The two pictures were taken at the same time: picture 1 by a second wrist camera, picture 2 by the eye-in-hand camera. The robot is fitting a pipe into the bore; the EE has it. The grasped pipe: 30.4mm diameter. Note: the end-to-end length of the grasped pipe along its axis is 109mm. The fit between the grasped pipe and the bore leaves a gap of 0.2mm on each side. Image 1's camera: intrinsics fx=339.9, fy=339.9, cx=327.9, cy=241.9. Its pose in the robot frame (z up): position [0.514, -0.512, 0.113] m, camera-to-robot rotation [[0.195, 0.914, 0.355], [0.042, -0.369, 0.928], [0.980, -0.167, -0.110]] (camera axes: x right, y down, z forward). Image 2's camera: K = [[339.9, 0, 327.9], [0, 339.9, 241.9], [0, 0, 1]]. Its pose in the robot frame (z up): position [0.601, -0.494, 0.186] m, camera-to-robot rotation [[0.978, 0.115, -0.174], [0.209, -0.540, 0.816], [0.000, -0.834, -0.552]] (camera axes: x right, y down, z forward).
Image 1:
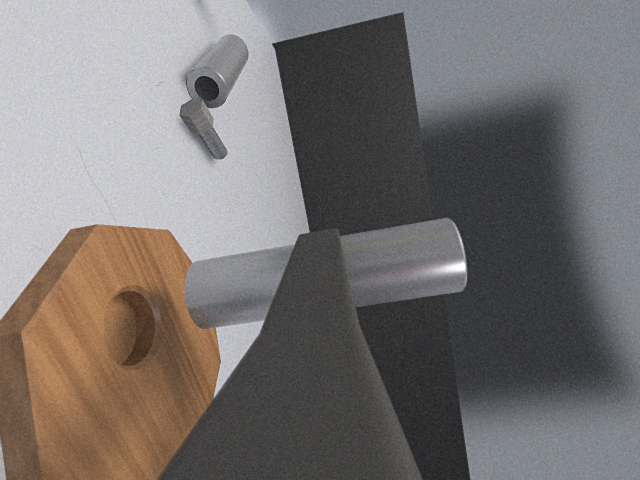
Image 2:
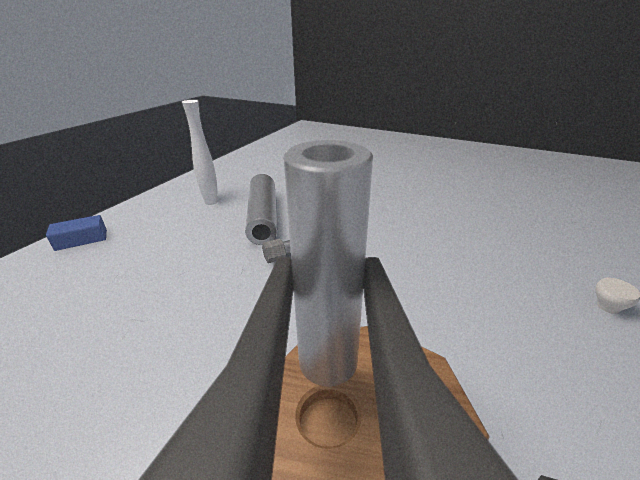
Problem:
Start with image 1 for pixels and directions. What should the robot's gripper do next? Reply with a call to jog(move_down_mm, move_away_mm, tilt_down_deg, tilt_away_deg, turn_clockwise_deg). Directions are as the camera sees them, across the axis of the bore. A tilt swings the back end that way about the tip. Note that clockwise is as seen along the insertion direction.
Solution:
jog(9.2, -10.9, 0, 0, 0)
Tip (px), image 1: x=203, y=294
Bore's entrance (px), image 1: x=136, y=326
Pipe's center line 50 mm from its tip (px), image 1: x=313, y=276
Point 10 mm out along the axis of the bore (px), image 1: x=158, y=323
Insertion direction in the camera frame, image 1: [-0.98, 0.17, 0.11]
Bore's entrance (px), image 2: x=328, y=413
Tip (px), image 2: x=328, y=359
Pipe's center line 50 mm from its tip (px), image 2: x=328, y=286
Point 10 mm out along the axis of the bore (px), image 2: x=328, y=402
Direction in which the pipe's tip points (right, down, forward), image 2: [0.00, 0.83, 0.55]
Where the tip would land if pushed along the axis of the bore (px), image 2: x=328, y=389
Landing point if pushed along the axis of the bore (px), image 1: x=150, y=302
